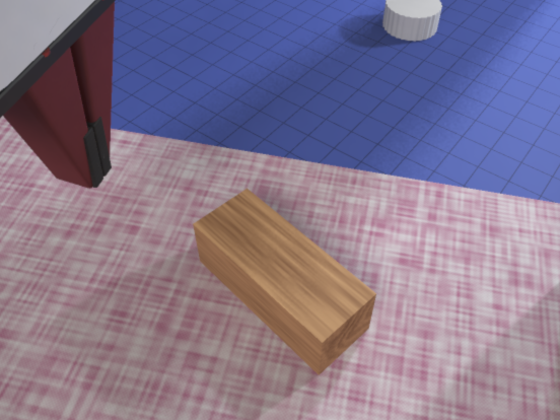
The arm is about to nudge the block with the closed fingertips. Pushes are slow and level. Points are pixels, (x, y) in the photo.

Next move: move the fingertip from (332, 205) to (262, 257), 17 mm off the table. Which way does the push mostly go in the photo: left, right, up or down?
left

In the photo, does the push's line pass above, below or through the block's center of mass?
Above it

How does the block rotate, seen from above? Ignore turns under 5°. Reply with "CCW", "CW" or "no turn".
CCW
